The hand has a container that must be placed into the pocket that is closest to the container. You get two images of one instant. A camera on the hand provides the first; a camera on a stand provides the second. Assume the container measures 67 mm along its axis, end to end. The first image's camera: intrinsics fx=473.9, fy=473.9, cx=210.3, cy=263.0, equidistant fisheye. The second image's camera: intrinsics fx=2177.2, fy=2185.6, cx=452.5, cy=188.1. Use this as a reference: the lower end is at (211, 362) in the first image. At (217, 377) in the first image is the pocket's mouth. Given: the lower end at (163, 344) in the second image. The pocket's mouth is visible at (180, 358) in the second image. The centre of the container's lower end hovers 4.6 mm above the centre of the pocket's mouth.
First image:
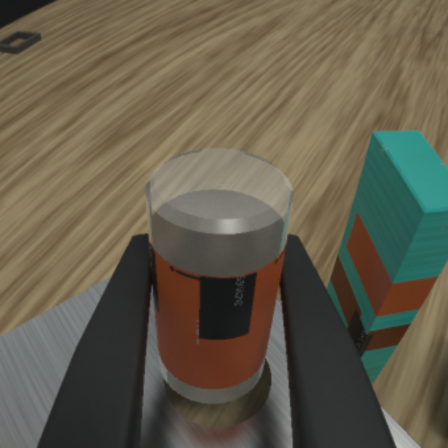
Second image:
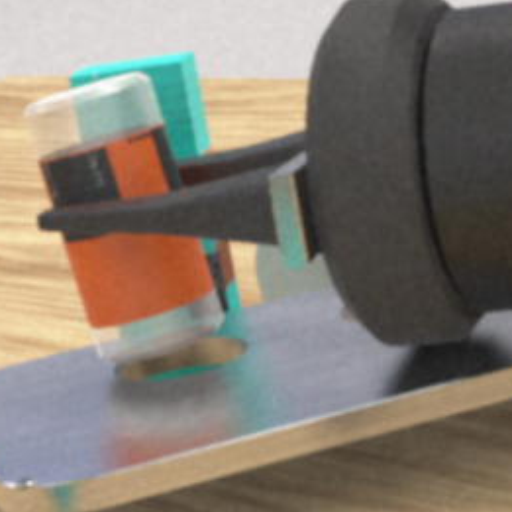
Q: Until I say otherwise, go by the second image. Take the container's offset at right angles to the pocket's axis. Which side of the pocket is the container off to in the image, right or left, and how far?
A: Left, 3.5 mm
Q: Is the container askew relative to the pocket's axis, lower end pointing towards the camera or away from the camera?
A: towards
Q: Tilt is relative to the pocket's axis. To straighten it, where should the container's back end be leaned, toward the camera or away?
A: It should be leaned toward the camera.
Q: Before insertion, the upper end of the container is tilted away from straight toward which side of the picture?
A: Left
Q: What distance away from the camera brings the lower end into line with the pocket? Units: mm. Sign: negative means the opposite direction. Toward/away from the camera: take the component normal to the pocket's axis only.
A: +0.6
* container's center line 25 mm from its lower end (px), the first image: (214, 309)
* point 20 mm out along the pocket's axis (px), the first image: (218, 346)
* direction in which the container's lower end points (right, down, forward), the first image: [-0.03, 0.73, 0.68]
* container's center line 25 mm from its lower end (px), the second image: (134, 249)
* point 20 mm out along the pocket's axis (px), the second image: (166, 281)
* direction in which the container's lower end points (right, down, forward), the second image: [0.28, 0.95, 0.14]
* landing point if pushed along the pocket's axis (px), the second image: (167, 361)
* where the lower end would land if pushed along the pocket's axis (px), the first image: (211, 369)
